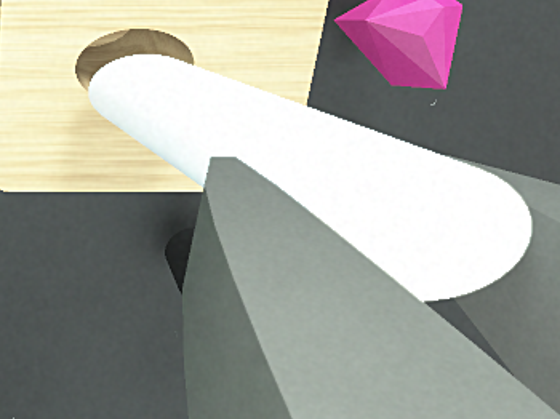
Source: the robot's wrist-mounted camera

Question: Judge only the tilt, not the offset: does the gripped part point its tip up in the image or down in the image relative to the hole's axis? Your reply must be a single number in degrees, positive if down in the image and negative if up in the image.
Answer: 12
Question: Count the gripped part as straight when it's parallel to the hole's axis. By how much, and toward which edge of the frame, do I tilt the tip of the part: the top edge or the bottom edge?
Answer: 12° toward the top edge
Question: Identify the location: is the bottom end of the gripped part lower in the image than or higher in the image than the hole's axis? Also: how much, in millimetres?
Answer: Lower, 4 mm
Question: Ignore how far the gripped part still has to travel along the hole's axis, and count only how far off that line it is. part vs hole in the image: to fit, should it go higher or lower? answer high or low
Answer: high
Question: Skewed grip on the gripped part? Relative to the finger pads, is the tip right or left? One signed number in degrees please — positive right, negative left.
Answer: 1
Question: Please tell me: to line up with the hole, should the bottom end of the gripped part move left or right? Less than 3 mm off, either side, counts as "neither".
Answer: neither
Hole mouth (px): (134, 66)
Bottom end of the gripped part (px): (145, 91)
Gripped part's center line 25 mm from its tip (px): (180, 109)
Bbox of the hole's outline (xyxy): [75, 28, 194, 103]
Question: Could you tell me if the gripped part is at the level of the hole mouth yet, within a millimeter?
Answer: No
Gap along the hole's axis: 9 mm
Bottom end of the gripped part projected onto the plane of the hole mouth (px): (135, 79)
